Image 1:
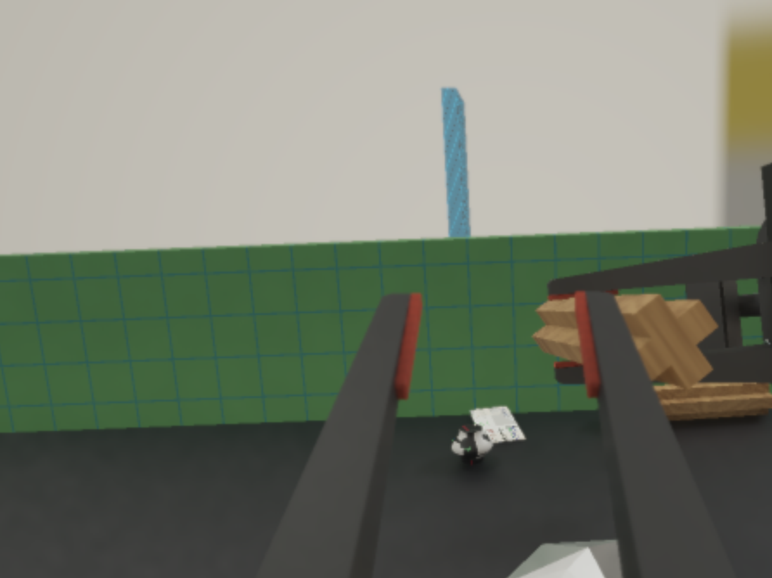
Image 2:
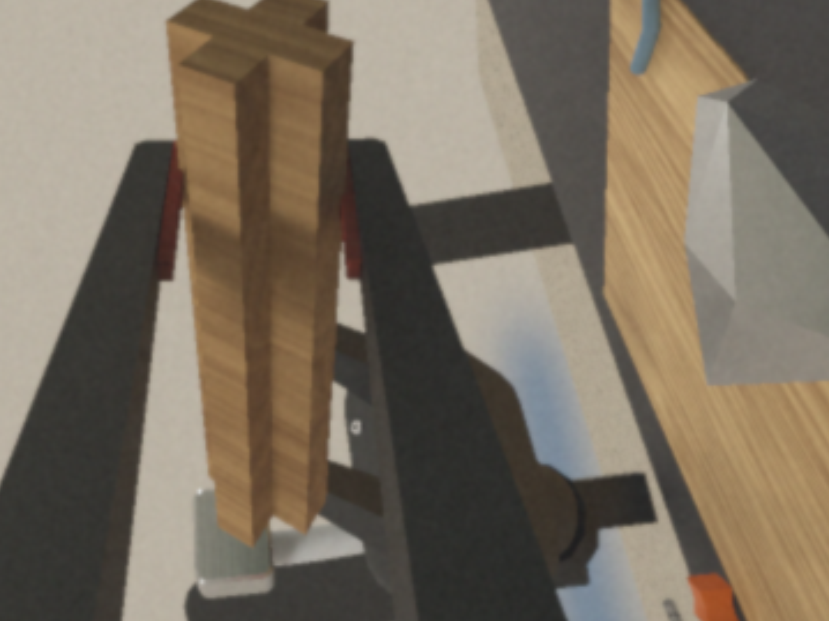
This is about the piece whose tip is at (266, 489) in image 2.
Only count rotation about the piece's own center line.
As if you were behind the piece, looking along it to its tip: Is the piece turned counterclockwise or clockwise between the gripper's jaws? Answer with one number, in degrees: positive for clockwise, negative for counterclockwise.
32

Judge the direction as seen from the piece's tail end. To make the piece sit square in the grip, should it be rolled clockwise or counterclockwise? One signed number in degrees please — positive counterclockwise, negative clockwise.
32

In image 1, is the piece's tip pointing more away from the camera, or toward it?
toward
